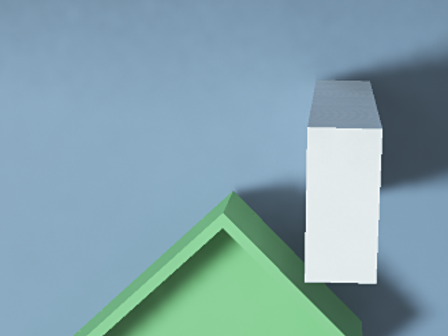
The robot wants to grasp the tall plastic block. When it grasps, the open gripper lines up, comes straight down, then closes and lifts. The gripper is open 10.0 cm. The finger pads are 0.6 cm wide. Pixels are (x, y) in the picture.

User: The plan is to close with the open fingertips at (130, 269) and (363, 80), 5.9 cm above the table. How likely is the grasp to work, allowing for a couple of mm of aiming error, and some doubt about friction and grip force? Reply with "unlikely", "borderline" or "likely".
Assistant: unlikely
